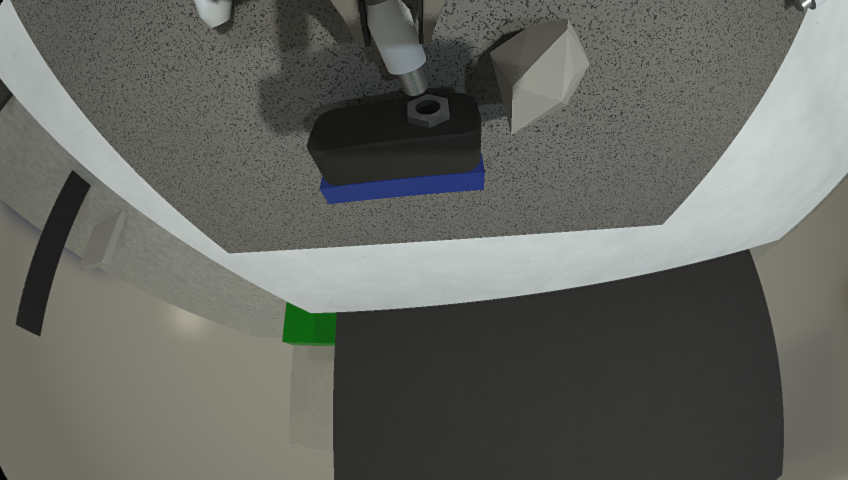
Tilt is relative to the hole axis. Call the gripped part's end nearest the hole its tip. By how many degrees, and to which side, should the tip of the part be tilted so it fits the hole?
9° to the left
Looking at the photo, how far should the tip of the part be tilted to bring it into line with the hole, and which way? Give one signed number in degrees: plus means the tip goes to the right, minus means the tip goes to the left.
-9°
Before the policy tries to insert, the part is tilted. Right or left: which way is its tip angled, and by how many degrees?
Right, 9 degrees
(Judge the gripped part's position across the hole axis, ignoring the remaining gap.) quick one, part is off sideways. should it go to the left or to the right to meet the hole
to the right
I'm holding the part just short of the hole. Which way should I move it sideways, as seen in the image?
Right.
